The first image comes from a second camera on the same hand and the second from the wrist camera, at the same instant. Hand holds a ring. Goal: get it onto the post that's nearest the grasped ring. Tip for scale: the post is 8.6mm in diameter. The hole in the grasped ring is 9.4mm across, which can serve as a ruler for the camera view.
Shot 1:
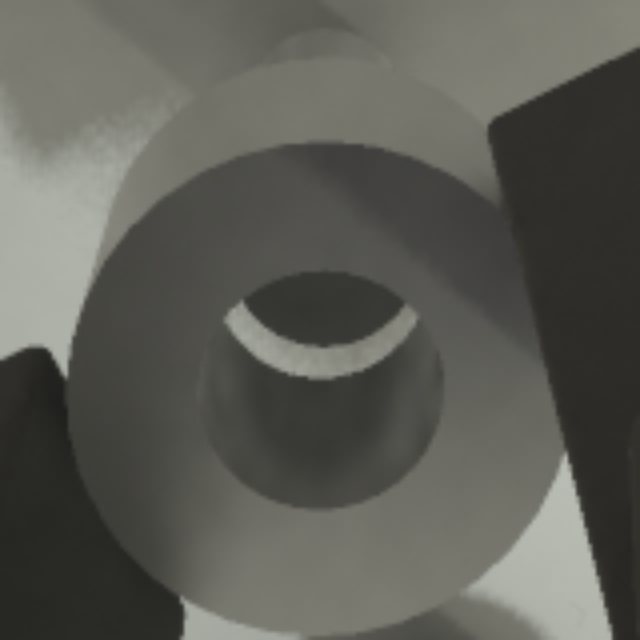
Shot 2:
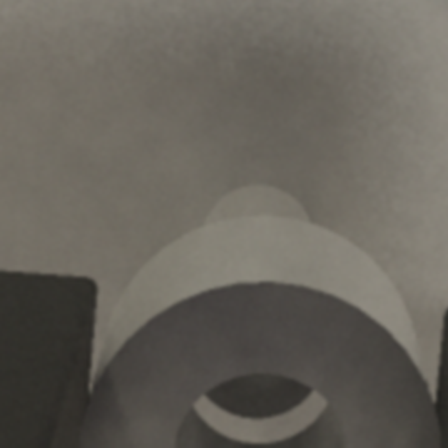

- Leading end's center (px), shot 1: [322, 273]
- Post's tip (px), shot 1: [325, 254]
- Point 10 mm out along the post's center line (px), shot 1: [325, 358]
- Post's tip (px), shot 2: [258, 352]
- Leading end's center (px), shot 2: [260, 368]
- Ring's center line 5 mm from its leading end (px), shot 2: [260, 408]
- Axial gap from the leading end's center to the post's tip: 2.1 mm
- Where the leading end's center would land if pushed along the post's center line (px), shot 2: [260, 354]
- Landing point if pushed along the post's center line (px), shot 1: [322, 254]
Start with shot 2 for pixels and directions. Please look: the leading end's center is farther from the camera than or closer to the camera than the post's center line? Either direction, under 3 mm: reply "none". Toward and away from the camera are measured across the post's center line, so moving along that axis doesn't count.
none
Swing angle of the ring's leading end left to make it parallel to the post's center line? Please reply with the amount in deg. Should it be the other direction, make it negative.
0
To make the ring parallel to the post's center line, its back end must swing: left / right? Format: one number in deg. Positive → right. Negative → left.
0
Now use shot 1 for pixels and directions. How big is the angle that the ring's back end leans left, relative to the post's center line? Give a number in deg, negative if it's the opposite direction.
0
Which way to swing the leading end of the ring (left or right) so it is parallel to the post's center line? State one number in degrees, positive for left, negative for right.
0
